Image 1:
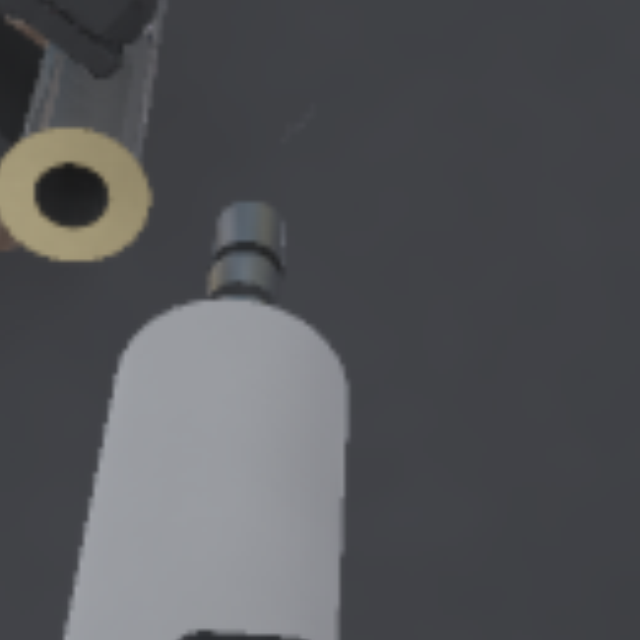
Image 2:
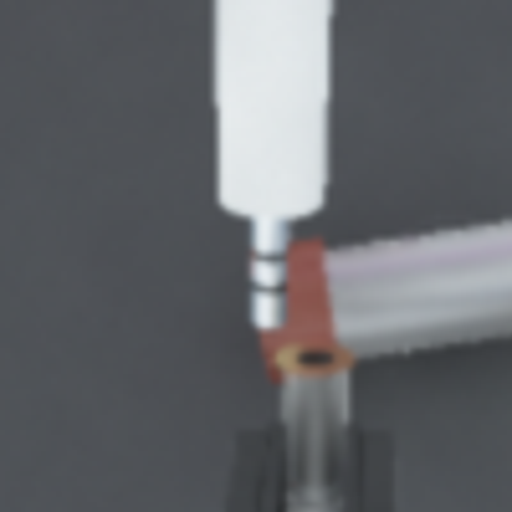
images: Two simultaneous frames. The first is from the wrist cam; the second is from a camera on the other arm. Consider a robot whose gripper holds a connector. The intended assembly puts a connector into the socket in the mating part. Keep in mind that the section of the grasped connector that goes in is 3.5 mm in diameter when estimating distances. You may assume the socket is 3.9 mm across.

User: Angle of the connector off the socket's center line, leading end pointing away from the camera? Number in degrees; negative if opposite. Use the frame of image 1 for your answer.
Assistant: -1
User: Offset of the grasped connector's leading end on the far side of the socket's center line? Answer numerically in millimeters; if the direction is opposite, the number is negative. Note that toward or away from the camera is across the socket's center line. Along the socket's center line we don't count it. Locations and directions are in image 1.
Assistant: 0.2
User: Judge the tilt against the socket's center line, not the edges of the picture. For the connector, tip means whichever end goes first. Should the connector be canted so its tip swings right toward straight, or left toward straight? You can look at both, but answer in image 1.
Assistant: Left
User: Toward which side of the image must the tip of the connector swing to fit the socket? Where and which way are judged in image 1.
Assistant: Left
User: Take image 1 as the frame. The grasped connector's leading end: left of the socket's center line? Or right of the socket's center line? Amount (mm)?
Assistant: Right, 9.3 mm
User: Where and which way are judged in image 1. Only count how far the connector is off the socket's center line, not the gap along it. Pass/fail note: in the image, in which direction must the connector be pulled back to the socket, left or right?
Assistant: Left
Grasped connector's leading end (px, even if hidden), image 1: (252, 224)
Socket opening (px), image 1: (71, 195)
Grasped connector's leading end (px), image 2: (269, 324)
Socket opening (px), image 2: (315, 358)
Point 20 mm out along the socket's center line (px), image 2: (313, 168)
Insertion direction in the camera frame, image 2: [0.01, 0.86, 0.51]
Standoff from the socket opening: 0.2 mm
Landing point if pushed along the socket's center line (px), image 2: (269, 325)
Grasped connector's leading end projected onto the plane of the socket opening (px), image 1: (252, 221)
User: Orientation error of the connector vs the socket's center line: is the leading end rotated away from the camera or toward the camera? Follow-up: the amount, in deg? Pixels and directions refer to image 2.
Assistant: Away, 1°
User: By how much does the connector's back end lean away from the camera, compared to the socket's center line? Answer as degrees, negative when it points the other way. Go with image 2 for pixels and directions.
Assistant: -1
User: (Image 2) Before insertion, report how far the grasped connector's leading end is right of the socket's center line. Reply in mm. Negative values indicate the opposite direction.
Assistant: -4.6
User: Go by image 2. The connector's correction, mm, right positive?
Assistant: 4.6 mm
